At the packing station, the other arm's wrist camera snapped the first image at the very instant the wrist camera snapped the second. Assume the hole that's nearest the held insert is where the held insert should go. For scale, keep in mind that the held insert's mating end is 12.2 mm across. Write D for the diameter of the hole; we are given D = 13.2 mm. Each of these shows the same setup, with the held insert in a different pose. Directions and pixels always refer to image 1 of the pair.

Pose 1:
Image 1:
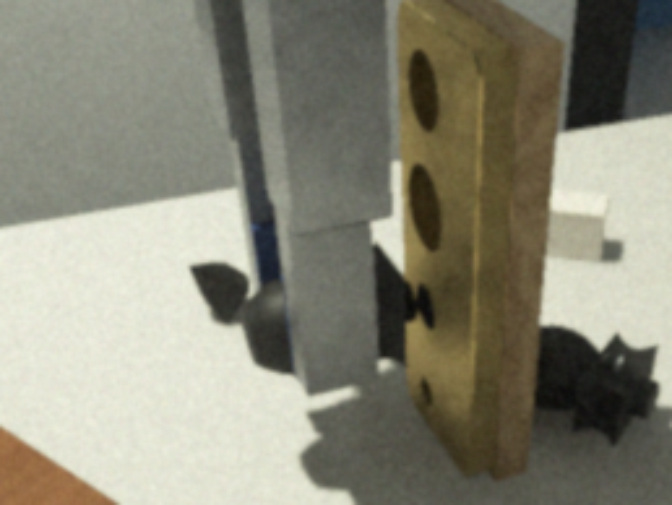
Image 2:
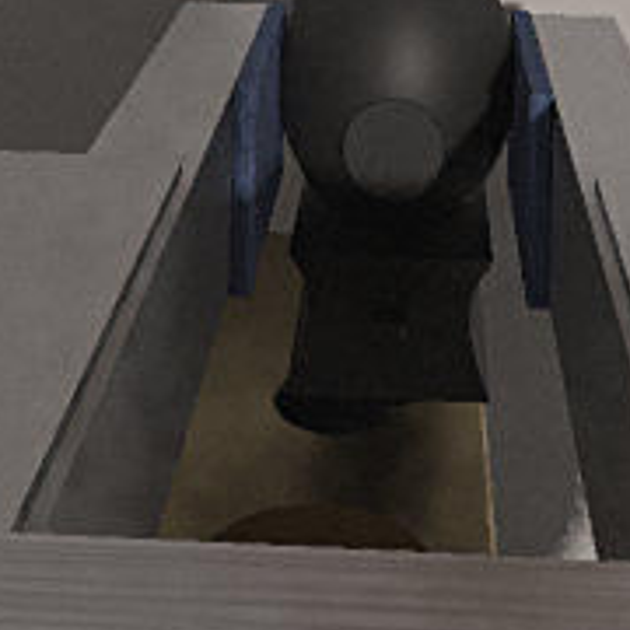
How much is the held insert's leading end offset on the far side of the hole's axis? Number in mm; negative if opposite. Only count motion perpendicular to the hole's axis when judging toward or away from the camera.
+5
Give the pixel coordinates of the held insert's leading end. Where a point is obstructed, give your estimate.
(409, 300)
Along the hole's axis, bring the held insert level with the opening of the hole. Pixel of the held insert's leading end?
(417, 298)

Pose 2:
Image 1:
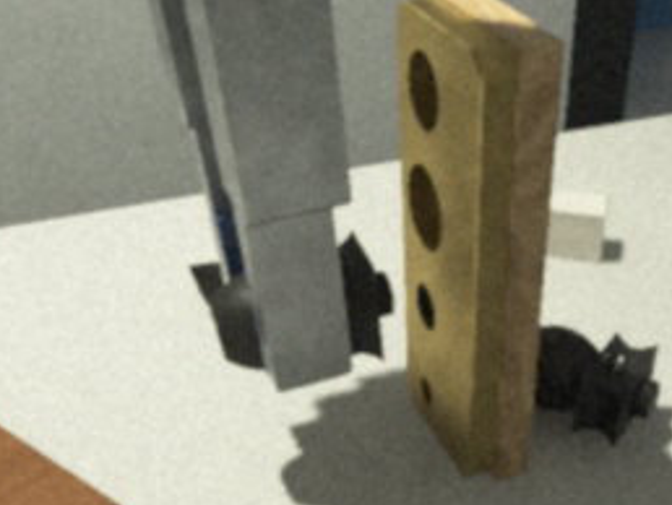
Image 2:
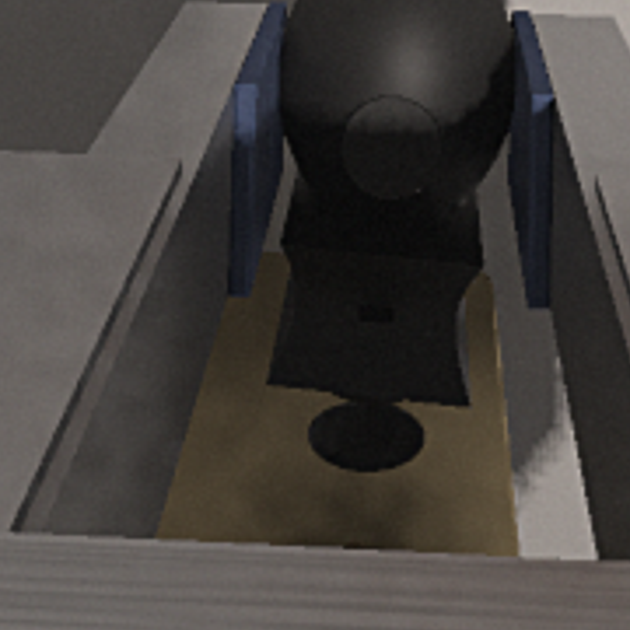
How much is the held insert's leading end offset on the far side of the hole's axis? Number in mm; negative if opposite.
-4
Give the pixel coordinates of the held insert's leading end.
(388, 292)
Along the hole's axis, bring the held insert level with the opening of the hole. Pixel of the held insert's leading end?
(425, 284)

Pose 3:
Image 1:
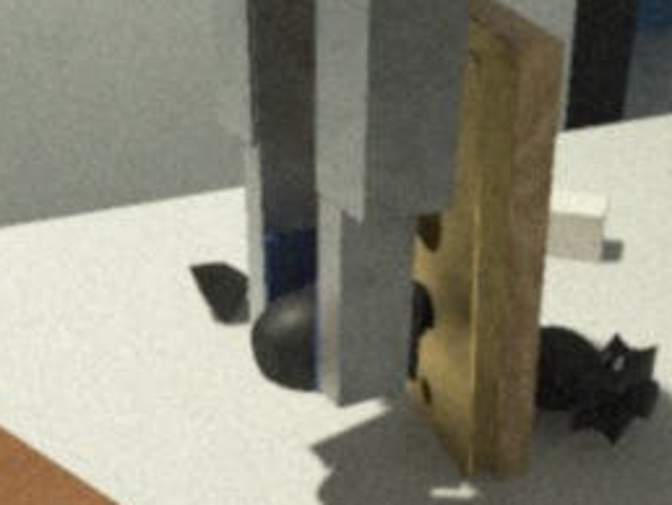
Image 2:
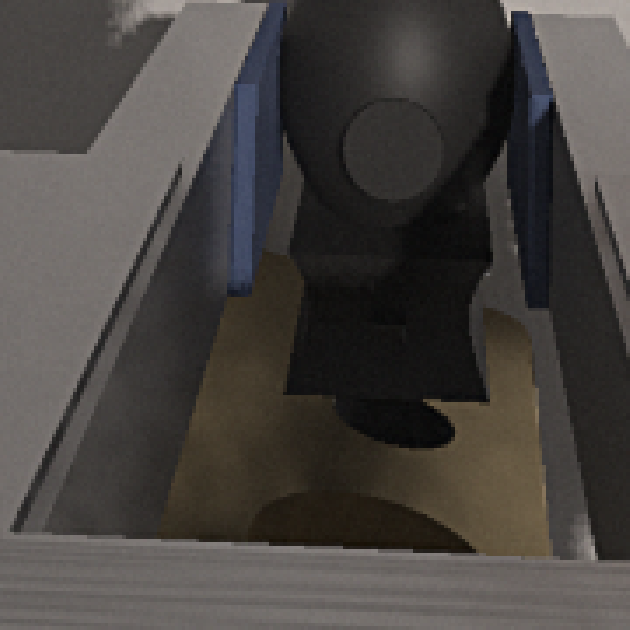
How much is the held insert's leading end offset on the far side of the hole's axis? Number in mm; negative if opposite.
0
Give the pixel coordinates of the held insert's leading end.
(417, 316)
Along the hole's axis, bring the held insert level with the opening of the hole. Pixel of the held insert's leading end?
(427, 314)

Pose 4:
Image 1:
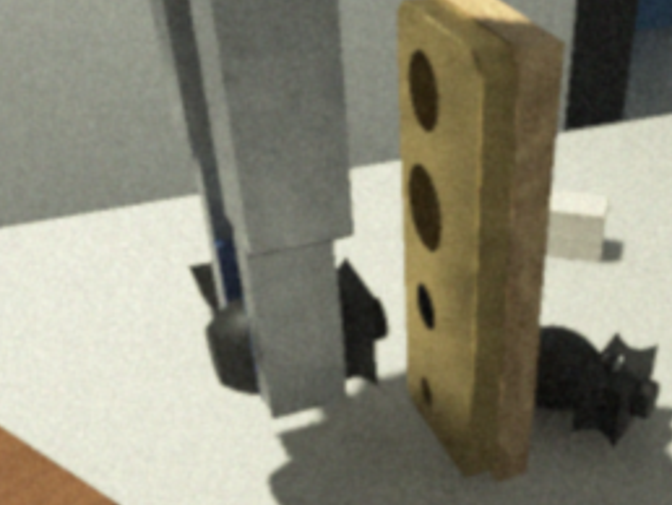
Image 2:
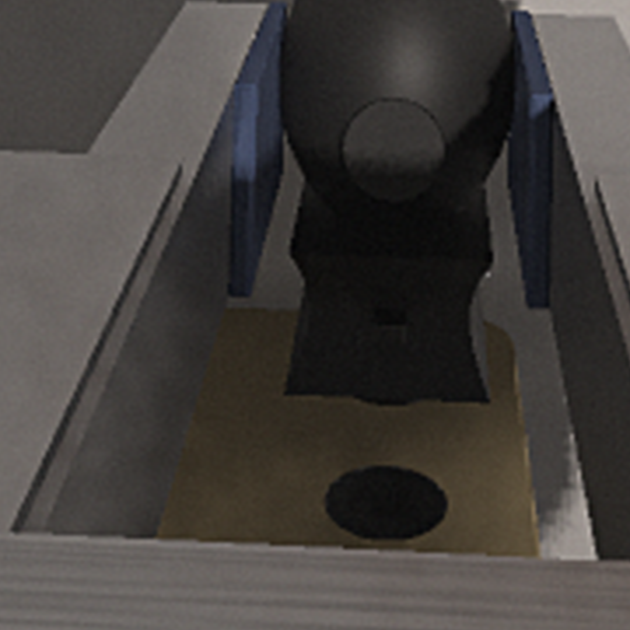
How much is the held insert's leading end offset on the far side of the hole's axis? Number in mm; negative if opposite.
0
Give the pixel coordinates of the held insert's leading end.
(381, 317)
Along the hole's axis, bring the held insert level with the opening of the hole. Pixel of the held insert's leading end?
(425, 307)

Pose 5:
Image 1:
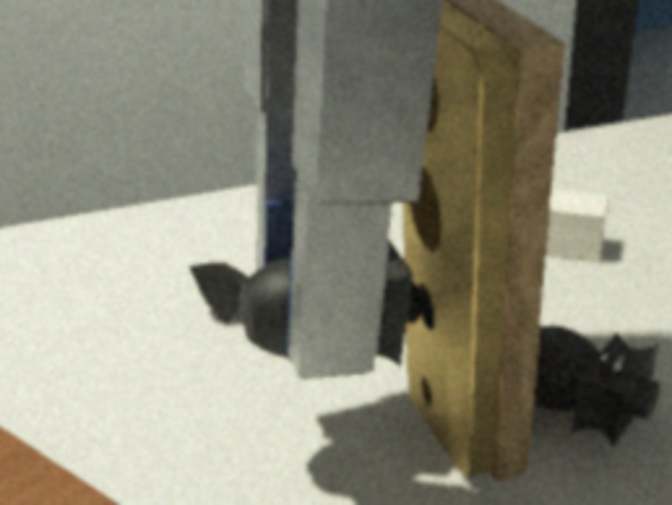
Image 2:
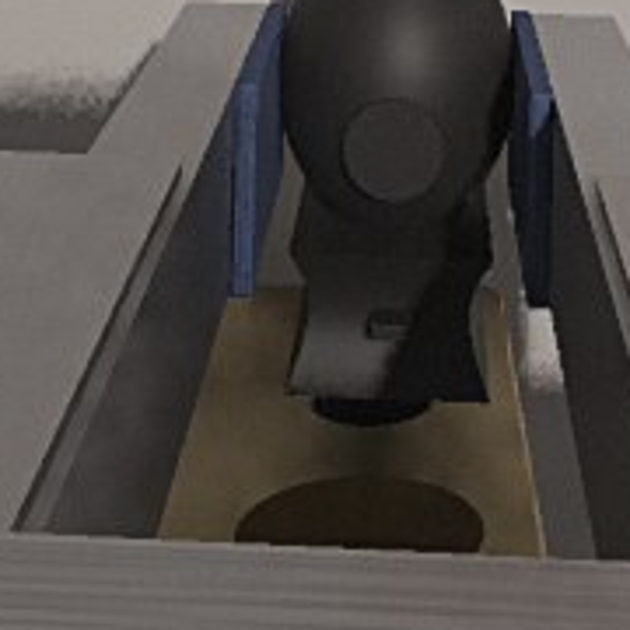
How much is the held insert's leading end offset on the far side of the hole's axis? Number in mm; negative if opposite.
+1
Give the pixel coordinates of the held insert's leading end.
(413, 302)
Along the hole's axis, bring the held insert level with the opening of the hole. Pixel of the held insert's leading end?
(422, 299)

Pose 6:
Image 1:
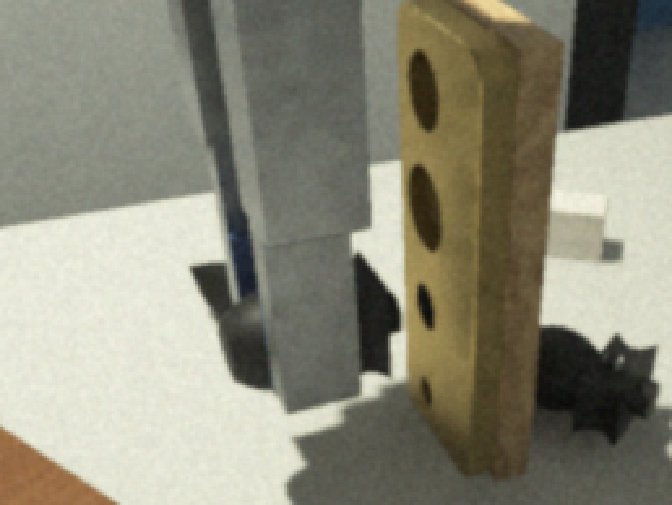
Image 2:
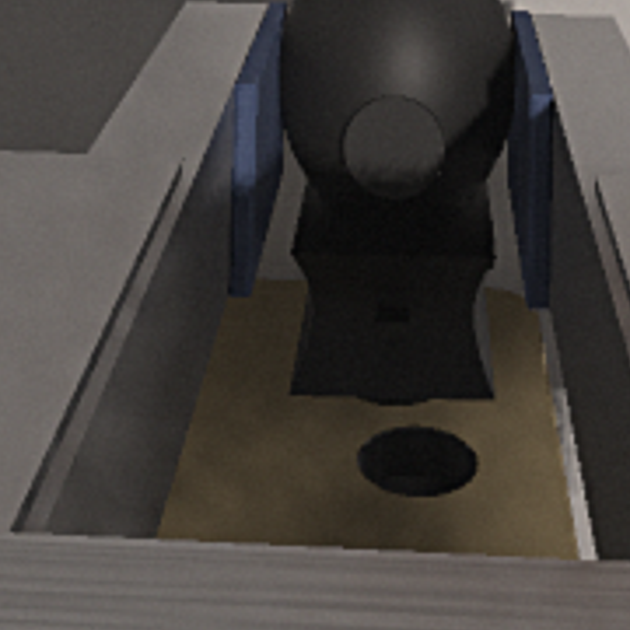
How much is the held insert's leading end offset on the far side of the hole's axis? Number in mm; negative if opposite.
-4
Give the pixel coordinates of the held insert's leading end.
(394, 310)
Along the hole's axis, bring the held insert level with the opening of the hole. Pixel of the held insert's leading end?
(429, 302)
